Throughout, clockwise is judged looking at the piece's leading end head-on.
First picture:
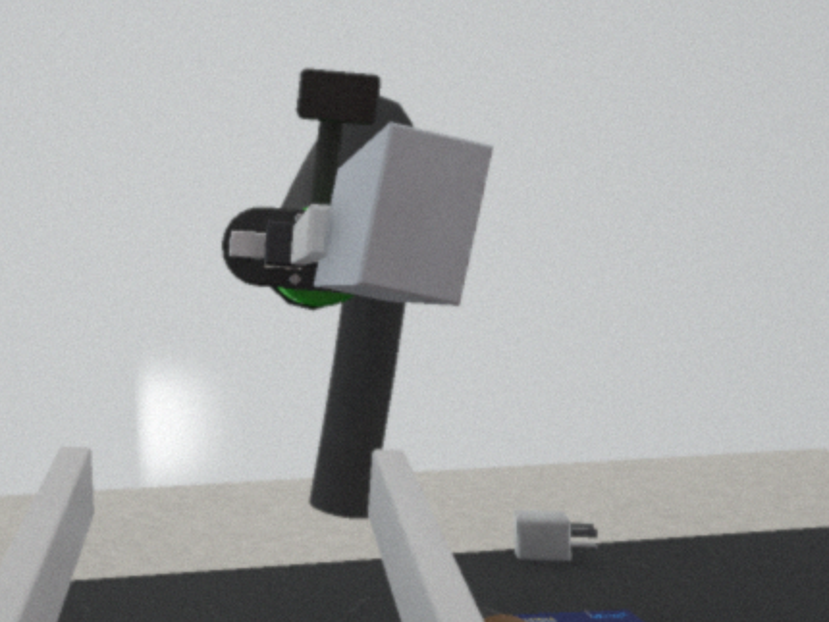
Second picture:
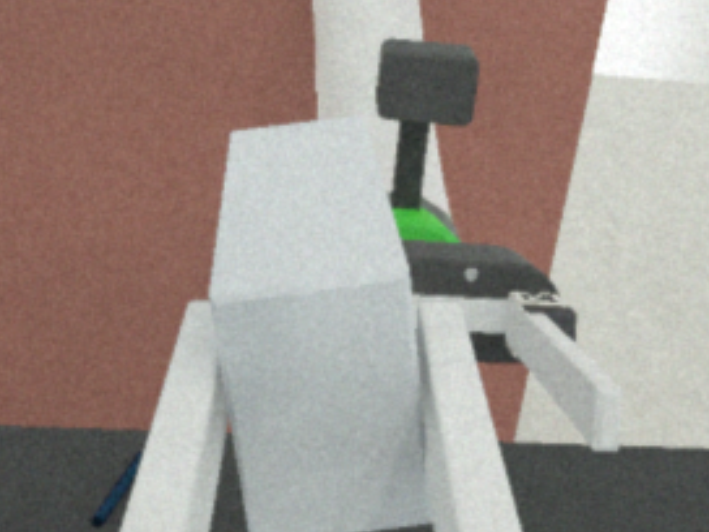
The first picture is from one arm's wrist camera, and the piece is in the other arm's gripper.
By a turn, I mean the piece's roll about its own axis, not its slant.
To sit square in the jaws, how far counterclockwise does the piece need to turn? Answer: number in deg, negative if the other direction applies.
7
